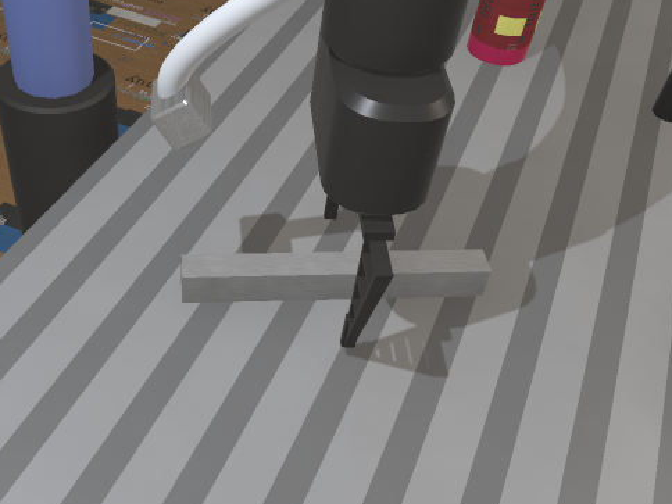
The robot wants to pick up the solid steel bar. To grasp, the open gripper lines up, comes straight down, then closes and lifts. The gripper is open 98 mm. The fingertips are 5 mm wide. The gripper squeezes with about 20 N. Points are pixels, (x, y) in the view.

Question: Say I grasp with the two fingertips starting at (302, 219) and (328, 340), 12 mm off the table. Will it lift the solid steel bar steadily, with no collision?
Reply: Yes
